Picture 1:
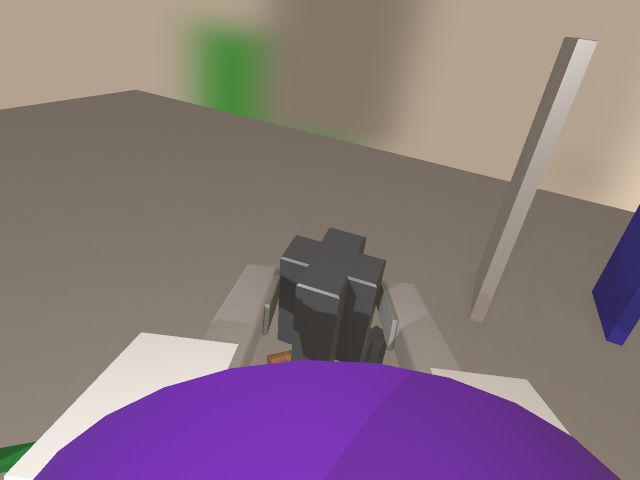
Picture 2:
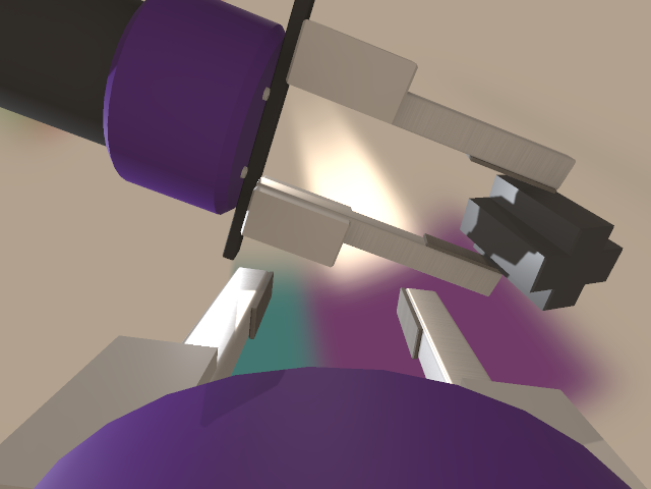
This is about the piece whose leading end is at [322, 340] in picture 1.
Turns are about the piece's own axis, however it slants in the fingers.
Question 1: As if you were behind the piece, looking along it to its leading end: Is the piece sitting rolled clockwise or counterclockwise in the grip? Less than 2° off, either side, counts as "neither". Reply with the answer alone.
clockwise

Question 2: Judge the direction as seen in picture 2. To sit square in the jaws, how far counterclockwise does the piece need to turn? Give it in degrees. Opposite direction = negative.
-15
